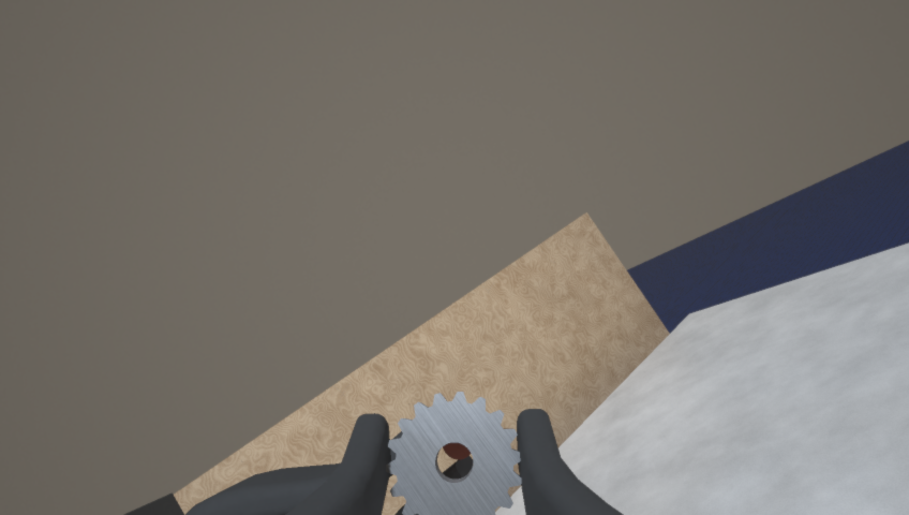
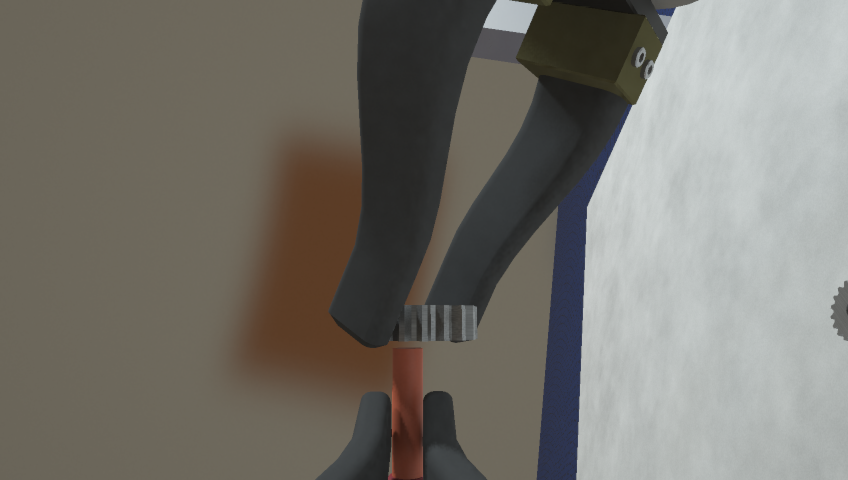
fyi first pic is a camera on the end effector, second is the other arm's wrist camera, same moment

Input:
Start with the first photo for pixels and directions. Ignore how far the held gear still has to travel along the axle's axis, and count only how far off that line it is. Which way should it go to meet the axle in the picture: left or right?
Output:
Right
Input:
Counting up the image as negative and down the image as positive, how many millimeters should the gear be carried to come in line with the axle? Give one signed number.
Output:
-3.6 mm
